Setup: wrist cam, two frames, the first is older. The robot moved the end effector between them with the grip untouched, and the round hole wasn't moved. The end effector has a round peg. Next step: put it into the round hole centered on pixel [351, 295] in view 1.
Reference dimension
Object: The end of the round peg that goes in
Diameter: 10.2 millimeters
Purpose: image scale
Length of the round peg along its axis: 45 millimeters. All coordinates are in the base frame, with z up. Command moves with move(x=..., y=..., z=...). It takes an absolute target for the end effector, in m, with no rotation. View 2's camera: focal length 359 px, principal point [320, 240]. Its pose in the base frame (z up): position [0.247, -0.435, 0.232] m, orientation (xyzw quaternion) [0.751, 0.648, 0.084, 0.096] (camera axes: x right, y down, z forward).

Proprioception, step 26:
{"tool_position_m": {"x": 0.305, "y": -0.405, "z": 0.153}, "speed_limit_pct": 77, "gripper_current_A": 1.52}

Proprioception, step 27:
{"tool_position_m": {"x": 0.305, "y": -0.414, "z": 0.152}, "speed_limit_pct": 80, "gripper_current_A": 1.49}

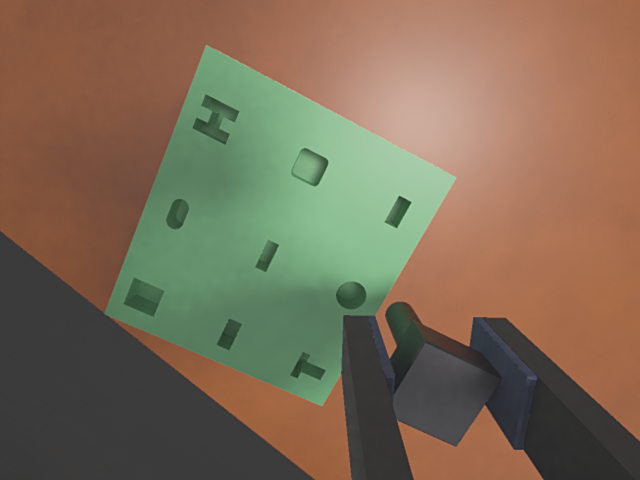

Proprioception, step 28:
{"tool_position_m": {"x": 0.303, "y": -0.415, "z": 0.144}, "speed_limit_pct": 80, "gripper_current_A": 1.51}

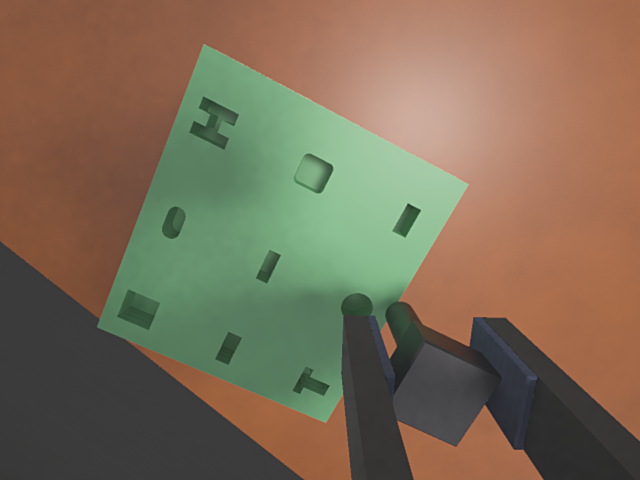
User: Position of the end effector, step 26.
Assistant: {"x": 0.305, "y": -0.405, "z": 0.153}
